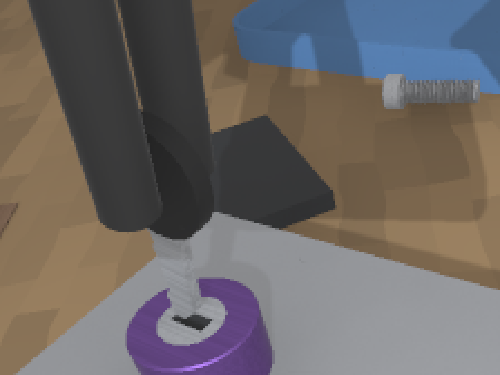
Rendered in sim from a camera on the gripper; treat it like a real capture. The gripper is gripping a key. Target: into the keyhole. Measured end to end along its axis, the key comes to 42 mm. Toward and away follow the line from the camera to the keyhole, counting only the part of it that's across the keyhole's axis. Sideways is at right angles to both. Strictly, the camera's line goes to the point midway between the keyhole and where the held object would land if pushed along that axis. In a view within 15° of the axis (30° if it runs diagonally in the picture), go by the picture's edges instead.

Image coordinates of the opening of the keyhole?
(191, 320)

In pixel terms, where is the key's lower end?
(184, 312)

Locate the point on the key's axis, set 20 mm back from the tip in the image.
(166, 232)

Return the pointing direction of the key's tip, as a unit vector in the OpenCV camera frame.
[0.00, 0.63, 0.77]

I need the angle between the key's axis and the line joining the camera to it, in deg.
43 degrees

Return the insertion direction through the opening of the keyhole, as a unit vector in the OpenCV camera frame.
[0.16, 0.71, 0.69]

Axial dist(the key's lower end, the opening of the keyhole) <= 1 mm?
yes

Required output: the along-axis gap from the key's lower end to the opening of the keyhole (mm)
0 mm

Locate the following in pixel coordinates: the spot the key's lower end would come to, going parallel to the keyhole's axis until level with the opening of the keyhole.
(185, 313)

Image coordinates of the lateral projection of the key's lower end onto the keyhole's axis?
(191, 318)

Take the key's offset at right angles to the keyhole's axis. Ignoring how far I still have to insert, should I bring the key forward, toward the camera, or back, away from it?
I should bring it forward.

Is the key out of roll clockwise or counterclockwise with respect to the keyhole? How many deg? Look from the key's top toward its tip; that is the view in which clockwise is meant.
counterclockwise, 2 degrees

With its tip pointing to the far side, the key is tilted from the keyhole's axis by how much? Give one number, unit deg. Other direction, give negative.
10

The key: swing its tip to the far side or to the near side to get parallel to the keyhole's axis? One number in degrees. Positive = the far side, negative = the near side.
-10

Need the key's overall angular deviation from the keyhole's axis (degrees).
11 degrees
